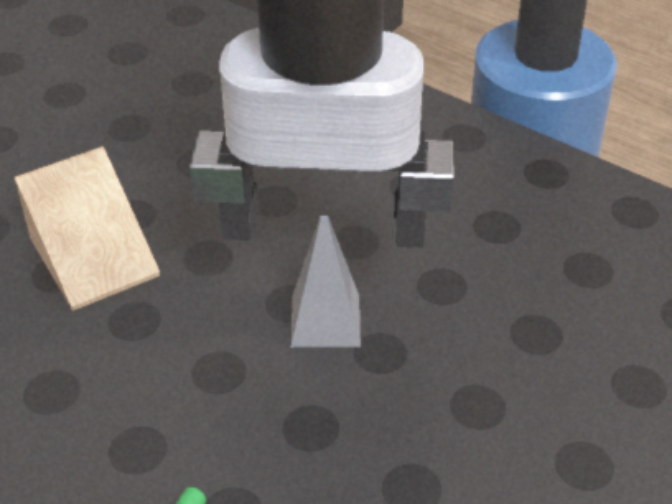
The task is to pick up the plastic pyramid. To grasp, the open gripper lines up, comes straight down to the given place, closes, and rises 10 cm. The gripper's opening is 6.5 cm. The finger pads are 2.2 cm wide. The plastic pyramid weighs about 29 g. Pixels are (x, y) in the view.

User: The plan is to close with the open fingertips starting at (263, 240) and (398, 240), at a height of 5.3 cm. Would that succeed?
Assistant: Yes
